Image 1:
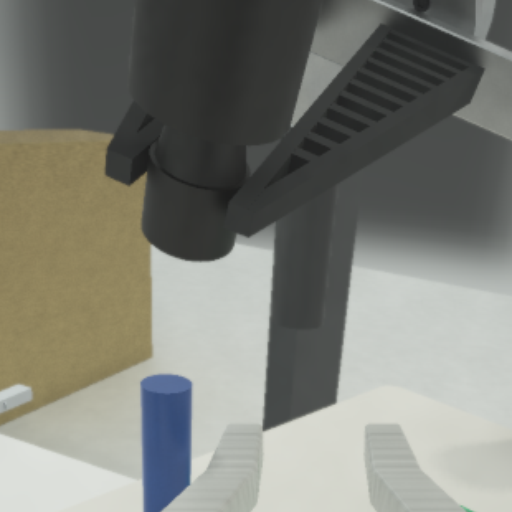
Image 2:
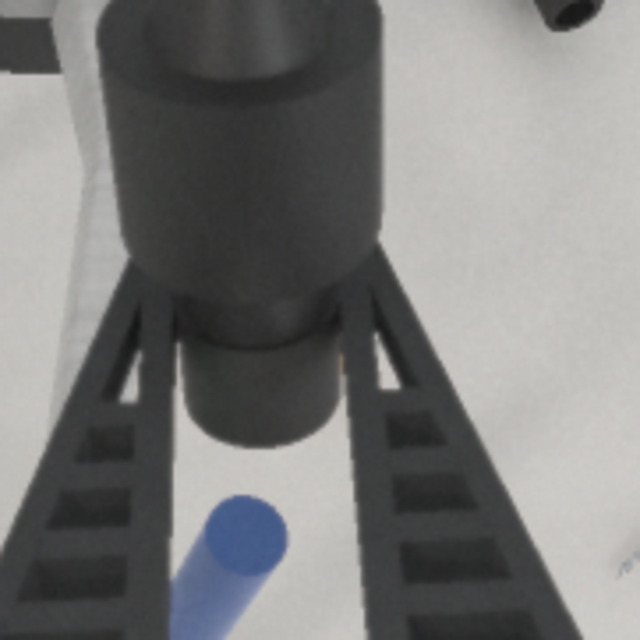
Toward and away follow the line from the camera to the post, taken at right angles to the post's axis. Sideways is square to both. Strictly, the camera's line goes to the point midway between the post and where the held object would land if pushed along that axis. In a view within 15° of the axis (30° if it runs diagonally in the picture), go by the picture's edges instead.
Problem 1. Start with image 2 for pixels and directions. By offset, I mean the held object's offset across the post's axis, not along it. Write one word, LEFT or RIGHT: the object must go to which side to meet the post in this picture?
RIGHT
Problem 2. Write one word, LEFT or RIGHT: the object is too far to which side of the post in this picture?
LEFT
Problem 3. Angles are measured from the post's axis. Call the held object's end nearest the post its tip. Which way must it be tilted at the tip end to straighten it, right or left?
left
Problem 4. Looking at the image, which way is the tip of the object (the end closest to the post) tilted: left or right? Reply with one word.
right
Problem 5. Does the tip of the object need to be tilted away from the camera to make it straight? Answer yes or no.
yes
